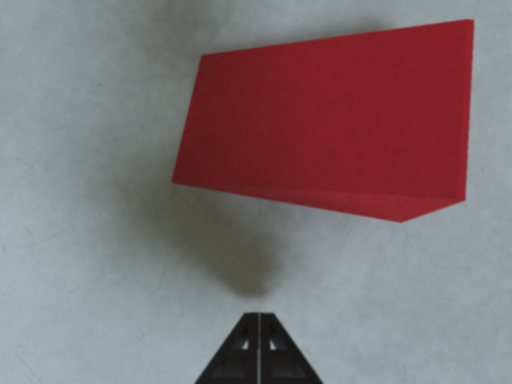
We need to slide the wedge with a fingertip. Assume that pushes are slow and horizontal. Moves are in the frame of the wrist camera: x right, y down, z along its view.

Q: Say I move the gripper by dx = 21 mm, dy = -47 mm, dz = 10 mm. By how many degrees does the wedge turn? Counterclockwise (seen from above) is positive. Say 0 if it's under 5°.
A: 0
